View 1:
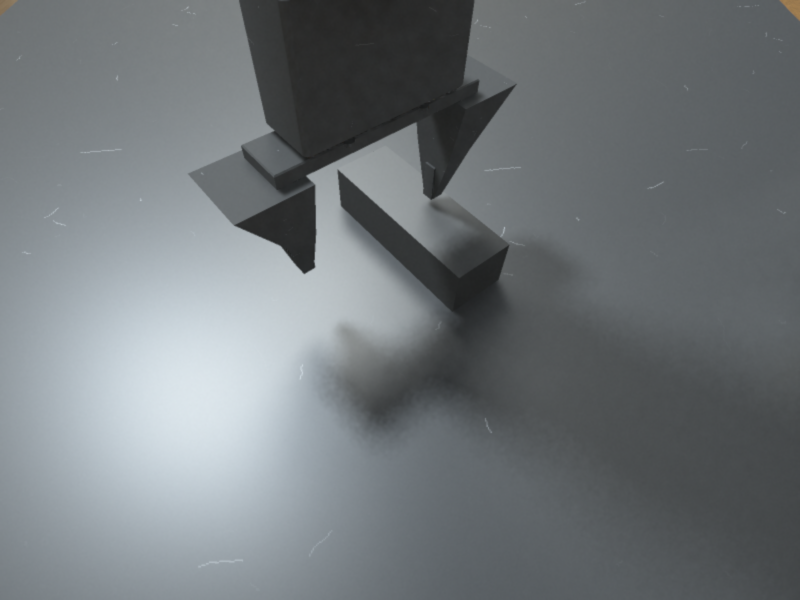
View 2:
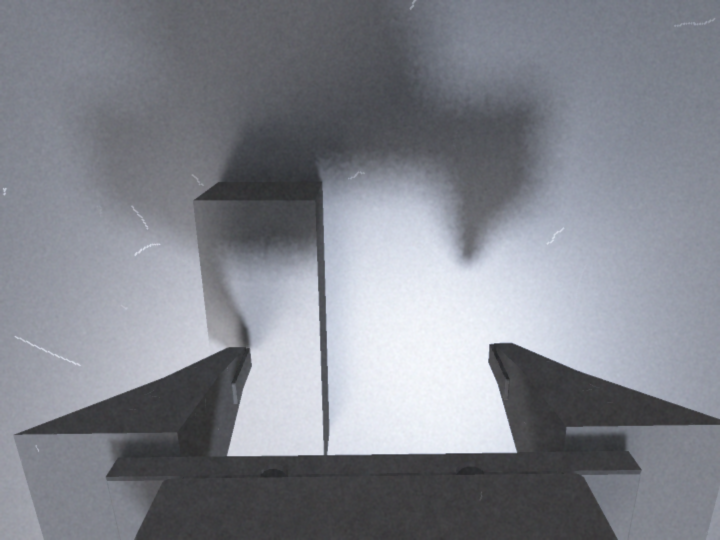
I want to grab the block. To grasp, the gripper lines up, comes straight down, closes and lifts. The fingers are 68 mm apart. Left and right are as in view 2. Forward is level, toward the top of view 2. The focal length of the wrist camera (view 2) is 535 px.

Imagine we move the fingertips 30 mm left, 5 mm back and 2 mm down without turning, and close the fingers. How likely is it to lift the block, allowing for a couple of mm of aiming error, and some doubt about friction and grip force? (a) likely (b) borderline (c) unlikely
c

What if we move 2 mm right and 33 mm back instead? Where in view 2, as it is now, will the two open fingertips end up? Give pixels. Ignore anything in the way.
[264, 451] and [485, 448]
